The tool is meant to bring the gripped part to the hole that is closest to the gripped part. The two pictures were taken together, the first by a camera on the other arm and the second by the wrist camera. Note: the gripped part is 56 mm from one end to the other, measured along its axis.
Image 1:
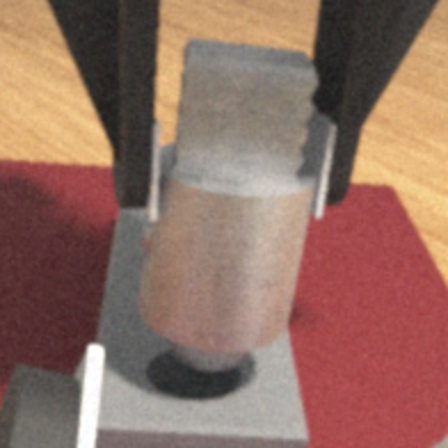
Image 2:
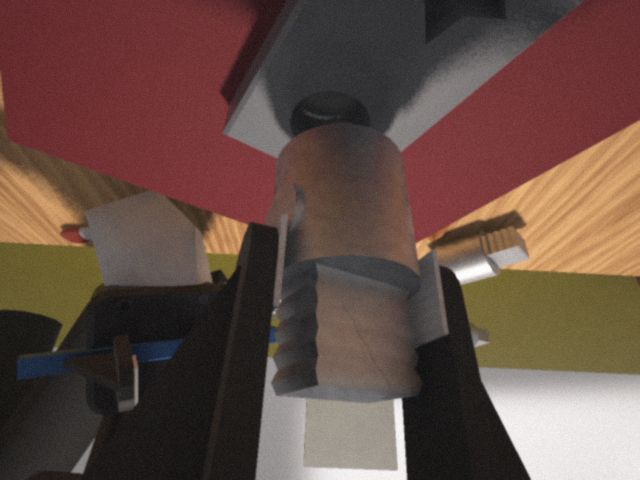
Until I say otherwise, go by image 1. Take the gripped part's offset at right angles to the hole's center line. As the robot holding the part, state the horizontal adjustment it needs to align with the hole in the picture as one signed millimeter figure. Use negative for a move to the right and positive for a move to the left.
+2.2 mm

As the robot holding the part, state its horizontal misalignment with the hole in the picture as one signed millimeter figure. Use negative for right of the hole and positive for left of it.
-2.2 mm

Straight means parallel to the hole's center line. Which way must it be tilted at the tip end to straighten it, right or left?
right

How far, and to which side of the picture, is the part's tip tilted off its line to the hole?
2° to the left

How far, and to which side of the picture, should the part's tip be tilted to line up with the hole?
2° to the right
